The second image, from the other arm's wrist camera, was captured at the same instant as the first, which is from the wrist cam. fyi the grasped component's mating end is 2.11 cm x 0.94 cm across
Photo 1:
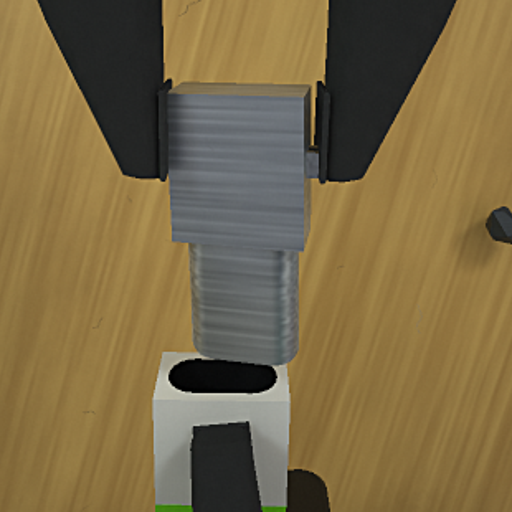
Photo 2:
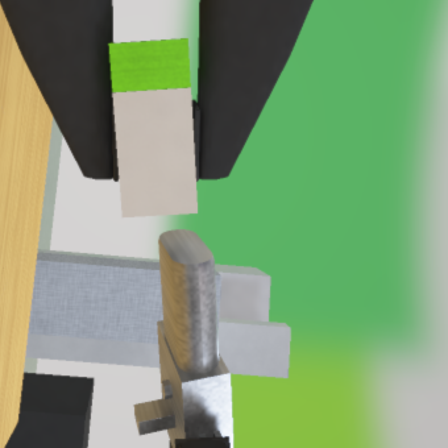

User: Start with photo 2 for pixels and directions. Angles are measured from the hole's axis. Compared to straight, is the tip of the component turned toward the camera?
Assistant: Yes

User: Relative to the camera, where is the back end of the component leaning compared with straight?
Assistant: Away from the camera

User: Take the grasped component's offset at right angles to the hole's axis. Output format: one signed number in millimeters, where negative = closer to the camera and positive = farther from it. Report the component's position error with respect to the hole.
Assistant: -4.6

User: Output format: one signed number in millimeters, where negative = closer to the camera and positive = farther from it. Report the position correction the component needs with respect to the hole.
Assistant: 4.6

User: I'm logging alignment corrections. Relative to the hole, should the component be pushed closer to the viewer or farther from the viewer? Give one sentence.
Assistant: It should be pushed farther from the viewer.

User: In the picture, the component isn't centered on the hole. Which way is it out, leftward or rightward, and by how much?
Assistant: Rightward, 4.9 mm

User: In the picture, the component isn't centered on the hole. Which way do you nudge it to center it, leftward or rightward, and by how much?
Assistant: Leftward, 4.9 mm

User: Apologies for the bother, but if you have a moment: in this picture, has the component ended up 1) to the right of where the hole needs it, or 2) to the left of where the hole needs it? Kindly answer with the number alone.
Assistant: 1
